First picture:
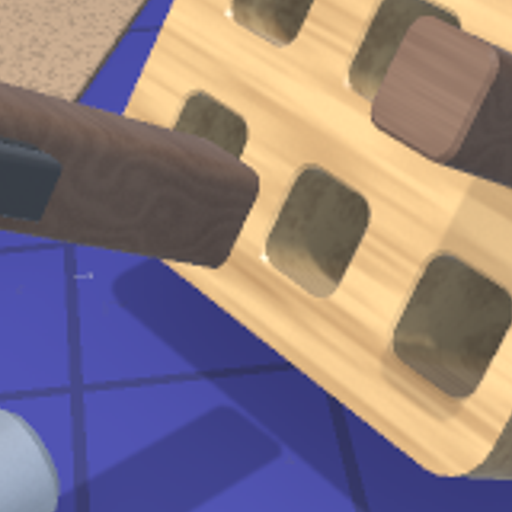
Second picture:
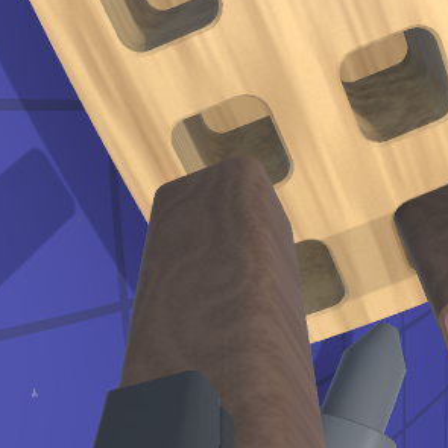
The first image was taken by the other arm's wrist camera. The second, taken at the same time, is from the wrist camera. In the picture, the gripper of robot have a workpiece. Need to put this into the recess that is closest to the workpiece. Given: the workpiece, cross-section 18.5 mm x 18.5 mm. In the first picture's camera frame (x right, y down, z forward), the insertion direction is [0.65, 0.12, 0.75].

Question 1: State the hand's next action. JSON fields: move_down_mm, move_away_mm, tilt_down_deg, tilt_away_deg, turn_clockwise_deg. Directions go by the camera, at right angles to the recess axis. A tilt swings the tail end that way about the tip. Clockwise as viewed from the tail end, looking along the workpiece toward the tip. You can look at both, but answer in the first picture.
{"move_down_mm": 0.4, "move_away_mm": -1.8, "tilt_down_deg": -1, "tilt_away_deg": 2, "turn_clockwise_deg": 0}

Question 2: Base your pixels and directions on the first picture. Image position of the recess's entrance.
(313, 231)

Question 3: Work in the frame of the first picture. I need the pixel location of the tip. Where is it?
(211, 203)

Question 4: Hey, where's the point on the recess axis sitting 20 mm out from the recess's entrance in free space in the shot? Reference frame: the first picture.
(239, 213)

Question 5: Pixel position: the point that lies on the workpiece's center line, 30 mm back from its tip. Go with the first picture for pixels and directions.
(83, 174)

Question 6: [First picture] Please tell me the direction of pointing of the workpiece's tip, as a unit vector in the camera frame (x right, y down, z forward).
[0.62, 0.10, 0.78]

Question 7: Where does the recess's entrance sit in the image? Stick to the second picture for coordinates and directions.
(230, 154)

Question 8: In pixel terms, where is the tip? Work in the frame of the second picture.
(223, 213)

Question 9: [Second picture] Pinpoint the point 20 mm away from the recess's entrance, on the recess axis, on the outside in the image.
(229, 205)

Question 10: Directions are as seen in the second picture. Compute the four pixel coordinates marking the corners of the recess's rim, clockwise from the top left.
(162, 129), (258, 91), (296, 178), (205, 212)

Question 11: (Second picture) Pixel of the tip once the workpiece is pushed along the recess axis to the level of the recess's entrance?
(226, 146)

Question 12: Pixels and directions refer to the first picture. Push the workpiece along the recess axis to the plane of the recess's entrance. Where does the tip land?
(307, 227)
